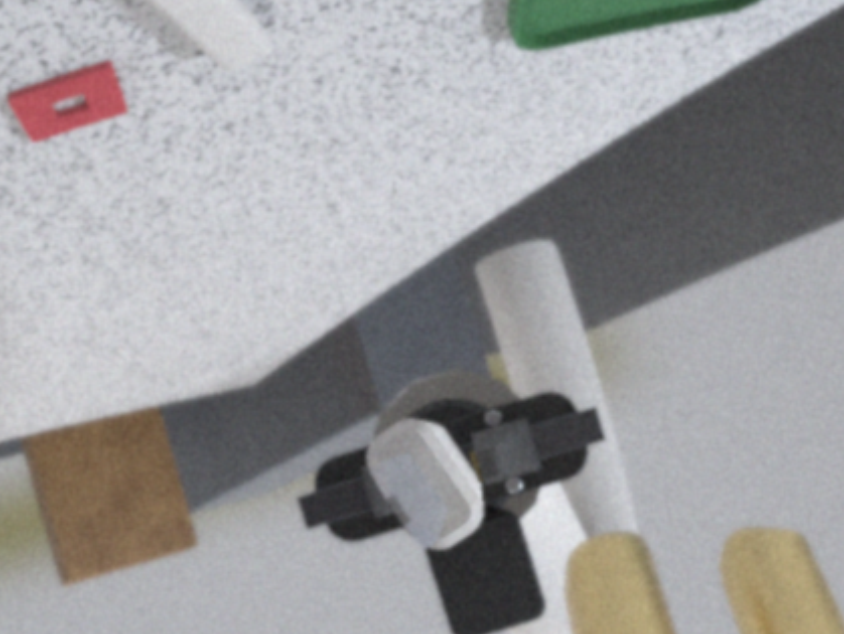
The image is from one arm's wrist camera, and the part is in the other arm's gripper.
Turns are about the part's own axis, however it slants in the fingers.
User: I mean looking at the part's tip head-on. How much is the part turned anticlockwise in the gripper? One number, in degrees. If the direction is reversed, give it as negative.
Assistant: 18
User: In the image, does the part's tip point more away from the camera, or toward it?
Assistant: Toward
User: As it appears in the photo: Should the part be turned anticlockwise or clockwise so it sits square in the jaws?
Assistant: Clockwise
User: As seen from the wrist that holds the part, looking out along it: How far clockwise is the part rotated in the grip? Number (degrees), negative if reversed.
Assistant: 18
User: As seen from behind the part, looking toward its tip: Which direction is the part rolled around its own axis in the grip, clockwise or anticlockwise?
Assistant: Clockwise
